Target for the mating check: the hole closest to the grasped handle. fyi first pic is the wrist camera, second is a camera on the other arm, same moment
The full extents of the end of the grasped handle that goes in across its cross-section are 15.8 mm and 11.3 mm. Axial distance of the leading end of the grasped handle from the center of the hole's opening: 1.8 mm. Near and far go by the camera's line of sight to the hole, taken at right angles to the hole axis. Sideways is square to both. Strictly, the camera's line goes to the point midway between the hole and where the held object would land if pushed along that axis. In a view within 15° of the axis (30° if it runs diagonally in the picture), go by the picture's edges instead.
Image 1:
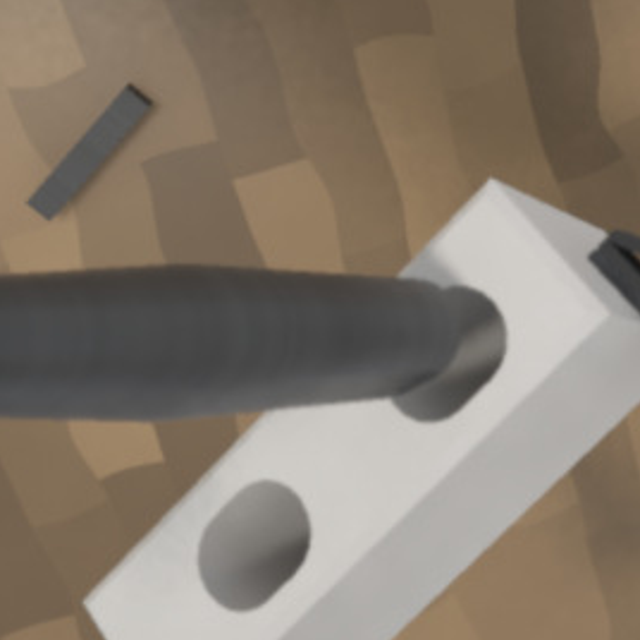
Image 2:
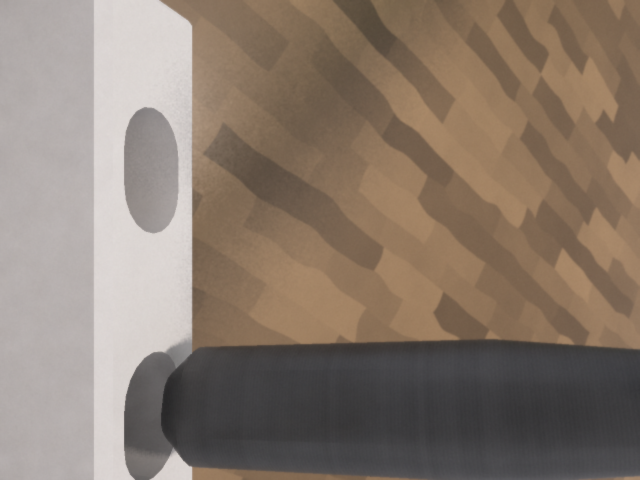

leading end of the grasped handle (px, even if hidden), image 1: (417,338)
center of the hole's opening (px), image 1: (443,354)
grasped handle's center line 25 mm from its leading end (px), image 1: (288,341)
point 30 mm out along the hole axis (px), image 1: (301,332)
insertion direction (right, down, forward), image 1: [0.39, 0.12, 0.92]
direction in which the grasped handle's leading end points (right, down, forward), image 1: [0.43, 0.03, 0.90]
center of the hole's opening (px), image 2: (153,414)
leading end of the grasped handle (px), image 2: (176,404)
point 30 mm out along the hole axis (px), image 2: (371,439)
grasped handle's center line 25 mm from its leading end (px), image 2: (348,406)
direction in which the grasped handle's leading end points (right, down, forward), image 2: [-0.94, 0.09, 0.32]
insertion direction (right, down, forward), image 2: [-0.96, 0.00, 0.29]
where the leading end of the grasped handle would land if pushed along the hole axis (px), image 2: (165,403)
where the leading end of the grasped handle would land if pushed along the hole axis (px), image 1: (424,340)

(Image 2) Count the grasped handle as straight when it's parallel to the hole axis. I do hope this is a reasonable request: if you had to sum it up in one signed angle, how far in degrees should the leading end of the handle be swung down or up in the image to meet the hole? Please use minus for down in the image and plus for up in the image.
+4°

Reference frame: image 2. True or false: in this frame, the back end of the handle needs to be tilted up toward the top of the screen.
False

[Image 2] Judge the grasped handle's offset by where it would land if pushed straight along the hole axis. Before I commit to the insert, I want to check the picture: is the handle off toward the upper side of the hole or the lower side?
It's off toward the upper side in the picture.

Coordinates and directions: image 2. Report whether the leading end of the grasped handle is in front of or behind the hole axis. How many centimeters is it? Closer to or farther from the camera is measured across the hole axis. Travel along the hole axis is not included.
behind, 0.24 cm

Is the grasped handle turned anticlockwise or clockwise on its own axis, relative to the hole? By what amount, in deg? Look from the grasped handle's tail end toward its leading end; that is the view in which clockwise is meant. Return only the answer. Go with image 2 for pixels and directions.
clockwise, 18°

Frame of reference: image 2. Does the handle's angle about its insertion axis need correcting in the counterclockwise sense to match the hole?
Yes.

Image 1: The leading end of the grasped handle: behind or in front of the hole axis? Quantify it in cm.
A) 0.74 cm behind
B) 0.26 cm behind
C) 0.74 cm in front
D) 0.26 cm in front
B

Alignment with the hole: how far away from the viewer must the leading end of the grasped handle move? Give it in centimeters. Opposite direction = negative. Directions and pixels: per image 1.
-0.26
